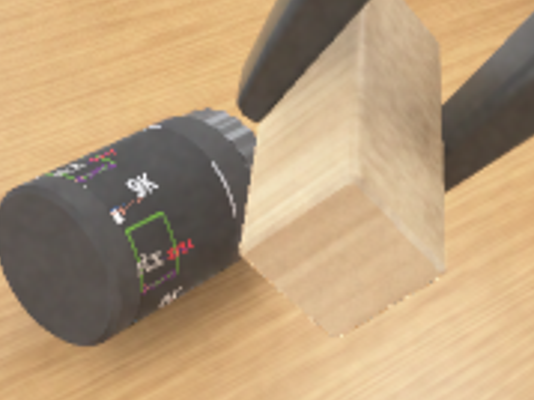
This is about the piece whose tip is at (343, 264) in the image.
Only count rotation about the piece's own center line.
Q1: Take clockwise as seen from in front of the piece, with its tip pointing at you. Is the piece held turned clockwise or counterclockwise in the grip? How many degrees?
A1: Clockwise, 11 degrees
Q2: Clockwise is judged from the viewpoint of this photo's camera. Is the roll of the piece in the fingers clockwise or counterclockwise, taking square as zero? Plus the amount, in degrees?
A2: Clockwise, 11 degrees
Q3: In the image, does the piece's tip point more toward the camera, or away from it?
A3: Toward
